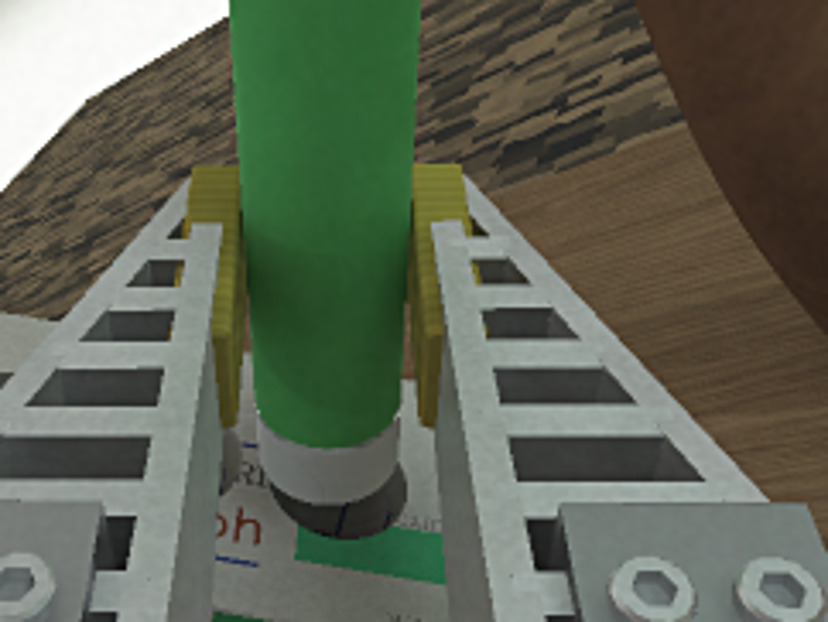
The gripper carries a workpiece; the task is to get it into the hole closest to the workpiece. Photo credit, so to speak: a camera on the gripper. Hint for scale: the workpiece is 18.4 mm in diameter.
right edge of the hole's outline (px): (406, 499)
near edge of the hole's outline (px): (324, 536)
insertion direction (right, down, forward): [-0.13, 0.76, 0.64]

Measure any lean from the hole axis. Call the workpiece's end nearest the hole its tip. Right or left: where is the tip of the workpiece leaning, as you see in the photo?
right

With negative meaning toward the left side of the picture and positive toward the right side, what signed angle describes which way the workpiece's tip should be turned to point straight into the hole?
-9°
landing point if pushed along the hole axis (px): (323, 473)
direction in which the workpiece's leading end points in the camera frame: [0.04, 0.78, 0.63]
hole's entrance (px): (338, 480)
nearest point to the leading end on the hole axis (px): (343, 459)
